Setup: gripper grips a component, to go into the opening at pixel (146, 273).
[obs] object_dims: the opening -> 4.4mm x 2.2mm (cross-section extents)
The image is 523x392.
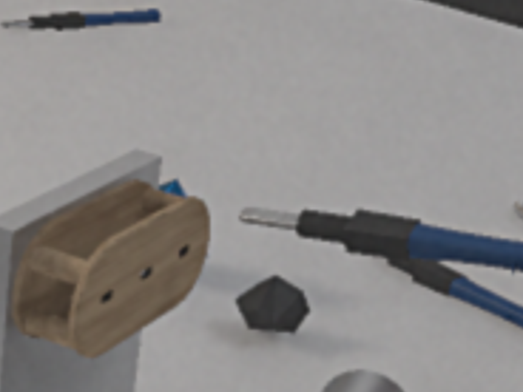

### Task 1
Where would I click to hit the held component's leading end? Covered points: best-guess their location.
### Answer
[241, 213]
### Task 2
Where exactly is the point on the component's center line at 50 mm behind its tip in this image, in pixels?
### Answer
[490, 251]
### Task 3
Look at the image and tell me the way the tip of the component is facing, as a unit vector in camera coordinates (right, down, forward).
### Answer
[-0.83, -0.15, 0.53]
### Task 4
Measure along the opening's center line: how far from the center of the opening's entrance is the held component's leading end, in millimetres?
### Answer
11 mm
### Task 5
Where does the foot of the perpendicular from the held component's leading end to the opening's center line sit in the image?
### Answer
[195, 289]
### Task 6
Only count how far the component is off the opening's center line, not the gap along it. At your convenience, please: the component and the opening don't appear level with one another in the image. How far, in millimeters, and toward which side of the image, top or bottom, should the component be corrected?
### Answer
Toward the bottom, 17 mm
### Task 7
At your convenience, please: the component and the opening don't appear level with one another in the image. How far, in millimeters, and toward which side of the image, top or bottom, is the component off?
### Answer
Toward the top, 17 mm
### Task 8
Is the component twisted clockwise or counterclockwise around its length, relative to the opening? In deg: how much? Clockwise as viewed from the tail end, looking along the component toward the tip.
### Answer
Can't tell exactly from this view: somewhere between 23.0° clockwise and 41.0° counterclockwise. A closer look or another angle would help.
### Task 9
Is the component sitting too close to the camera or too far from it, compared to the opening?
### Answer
Too far
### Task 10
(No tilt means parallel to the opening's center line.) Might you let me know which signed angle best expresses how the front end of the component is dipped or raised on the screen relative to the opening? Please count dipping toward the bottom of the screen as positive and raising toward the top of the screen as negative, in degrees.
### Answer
+7.4°
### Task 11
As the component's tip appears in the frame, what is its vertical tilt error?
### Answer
Tip tilted down
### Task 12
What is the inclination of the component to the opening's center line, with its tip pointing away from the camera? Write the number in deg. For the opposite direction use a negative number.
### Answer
1.8
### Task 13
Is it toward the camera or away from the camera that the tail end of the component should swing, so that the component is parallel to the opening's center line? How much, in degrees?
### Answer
Away, 1.8°
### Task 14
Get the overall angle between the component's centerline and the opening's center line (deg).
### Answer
7.7°
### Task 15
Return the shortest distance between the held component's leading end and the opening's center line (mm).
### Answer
20 mm
